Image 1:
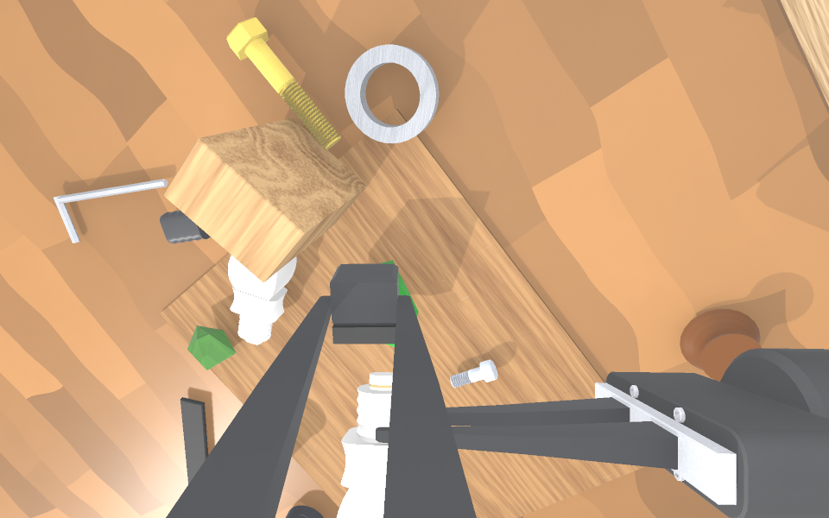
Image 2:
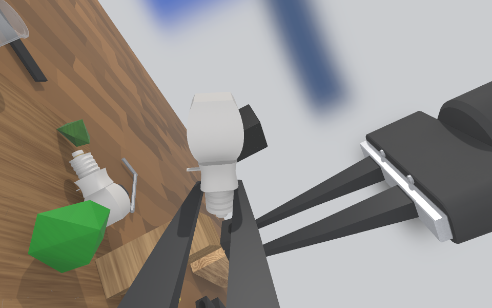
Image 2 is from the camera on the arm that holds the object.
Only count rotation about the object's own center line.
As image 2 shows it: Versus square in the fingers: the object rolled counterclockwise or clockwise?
counterclockwise
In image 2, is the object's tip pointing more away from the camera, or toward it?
away
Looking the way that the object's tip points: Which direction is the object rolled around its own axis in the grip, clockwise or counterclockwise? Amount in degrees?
6° counterclockwise
